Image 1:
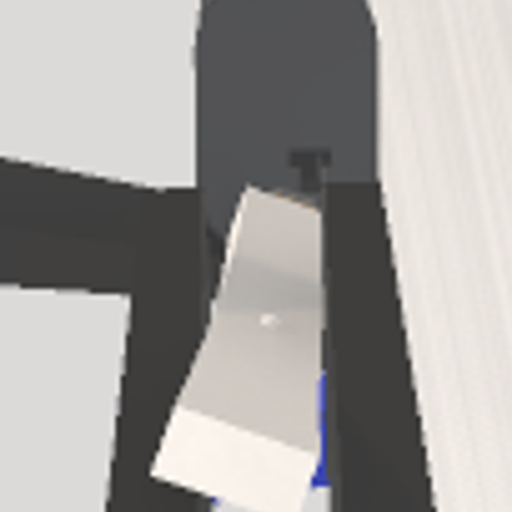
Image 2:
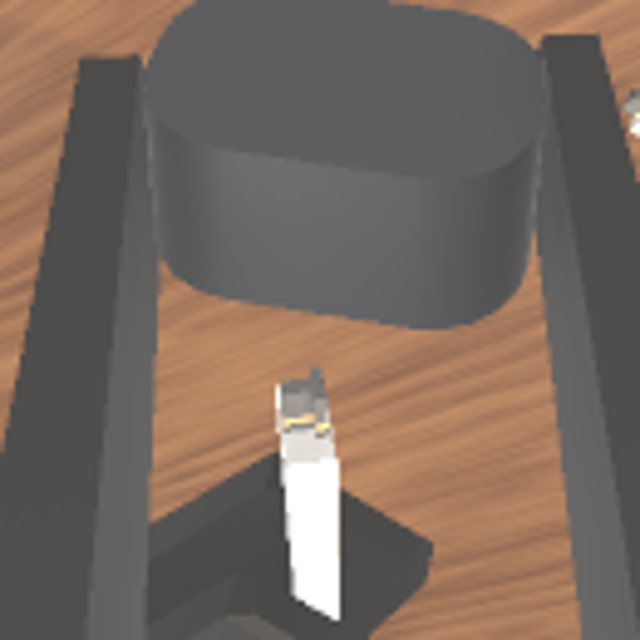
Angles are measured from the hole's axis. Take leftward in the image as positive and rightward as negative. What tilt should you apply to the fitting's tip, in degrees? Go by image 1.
4°
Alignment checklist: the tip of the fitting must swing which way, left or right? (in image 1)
left
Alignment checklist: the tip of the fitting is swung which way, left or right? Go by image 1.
right
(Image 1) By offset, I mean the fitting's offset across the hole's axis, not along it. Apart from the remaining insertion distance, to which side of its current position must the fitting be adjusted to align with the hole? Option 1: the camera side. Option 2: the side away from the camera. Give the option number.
2
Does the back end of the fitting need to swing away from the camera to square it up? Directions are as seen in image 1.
Yes
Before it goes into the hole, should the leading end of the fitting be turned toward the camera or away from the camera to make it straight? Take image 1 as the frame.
toward
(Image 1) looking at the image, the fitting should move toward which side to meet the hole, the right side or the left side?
the right side
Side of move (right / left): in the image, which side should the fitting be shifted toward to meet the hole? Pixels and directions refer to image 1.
Right
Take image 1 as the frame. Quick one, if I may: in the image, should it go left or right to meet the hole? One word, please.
right
